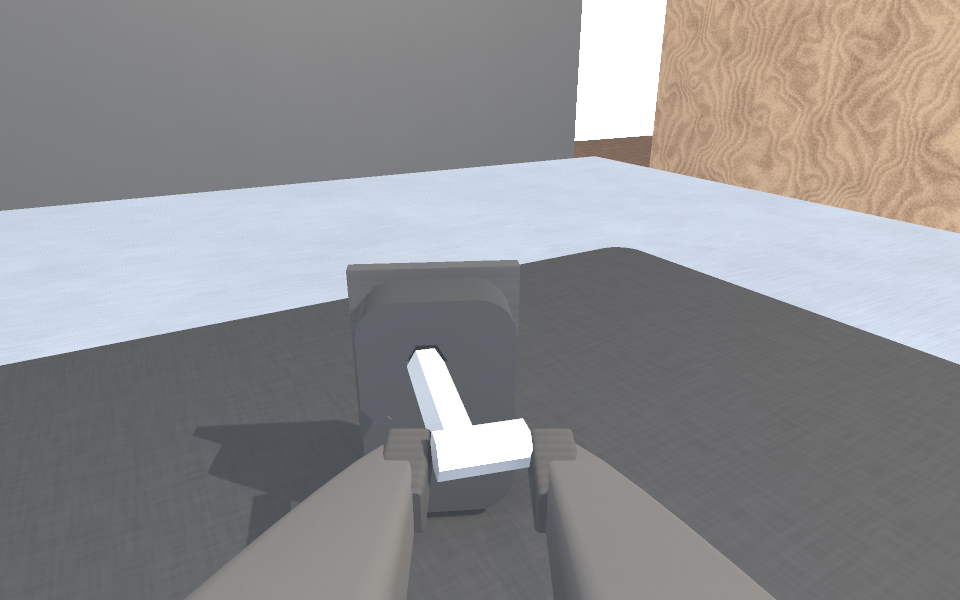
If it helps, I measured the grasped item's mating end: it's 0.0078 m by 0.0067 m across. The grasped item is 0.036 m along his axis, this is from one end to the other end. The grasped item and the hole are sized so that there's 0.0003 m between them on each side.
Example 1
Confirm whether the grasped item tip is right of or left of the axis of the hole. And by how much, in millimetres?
0 mm

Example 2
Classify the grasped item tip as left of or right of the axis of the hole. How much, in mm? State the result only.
0 mm

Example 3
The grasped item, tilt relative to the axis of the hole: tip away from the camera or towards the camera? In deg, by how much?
1° away

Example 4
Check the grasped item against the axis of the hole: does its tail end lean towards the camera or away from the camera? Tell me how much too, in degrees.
1° towards

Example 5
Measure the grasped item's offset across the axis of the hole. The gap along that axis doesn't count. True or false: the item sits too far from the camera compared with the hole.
False

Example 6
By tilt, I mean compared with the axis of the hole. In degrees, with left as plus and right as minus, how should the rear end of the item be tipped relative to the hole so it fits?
+9°

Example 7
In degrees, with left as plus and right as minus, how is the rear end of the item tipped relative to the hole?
-9°
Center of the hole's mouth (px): (426, 361)
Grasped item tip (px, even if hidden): (425, 363)
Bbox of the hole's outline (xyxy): [408, 346, 444, 376]
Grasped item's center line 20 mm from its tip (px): (444, 414)
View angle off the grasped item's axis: 28°
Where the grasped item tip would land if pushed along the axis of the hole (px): (425, 344)
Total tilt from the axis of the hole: 9°
